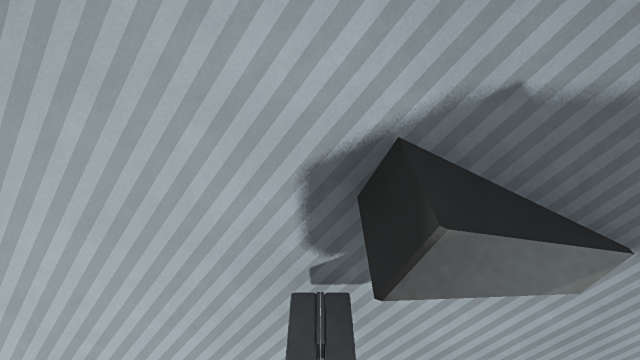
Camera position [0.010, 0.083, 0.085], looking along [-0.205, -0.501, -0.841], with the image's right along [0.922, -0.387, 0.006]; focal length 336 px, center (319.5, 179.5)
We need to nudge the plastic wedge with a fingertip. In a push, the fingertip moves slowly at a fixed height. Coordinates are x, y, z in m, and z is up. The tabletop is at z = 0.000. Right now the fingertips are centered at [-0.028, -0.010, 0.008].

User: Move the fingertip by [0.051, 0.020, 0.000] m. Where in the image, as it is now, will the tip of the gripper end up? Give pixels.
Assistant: [454, 214]

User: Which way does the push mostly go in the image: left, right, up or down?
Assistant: right

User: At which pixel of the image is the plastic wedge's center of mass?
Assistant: [484, 236]

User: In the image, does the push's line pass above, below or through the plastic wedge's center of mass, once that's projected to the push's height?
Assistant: Above it

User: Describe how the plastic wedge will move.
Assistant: It slides, and turns clockwise by about 15° (seen from above).
